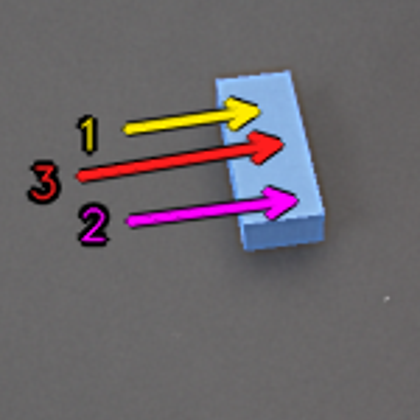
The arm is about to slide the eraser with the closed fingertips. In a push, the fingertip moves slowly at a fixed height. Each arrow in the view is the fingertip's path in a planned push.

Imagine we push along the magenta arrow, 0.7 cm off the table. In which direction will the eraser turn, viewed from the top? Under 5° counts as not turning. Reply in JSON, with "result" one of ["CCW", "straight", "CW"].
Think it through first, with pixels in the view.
The push goes from (131, 221) to (291, 200).
In the view, it goes mostly right.
The center of mass is at (267, 157).
The push's line passes below the center of mass.
Pushing right, below the center of mass, turns it counterclockwise.
Answer: {"result": "CCW"}
